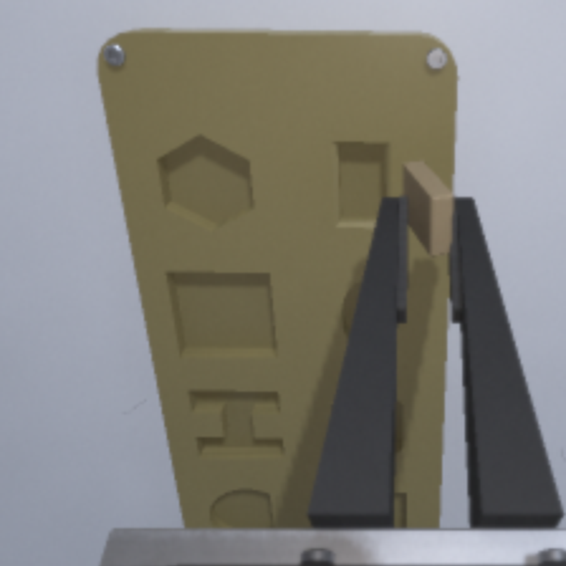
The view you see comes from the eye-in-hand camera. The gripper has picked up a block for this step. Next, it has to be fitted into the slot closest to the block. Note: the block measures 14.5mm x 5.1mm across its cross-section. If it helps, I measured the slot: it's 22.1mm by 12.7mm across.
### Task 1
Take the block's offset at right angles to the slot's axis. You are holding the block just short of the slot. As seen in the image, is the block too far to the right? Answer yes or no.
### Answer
Yes
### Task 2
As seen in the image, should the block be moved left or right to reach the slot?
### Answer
Left
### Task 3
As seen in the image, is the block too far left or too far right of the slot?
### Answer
Too far right
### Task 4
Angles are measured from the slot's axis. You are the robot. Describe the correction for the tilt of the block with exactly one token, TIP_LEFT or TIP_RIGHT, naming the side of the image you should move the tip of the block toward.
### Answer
TIP_RIGHT
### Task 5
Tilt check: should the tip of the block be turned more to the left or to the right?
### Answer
right
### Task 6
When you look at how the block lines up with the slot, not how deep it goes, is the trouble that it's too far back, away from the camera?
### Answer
No
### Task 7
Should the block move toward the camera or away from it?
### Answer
away
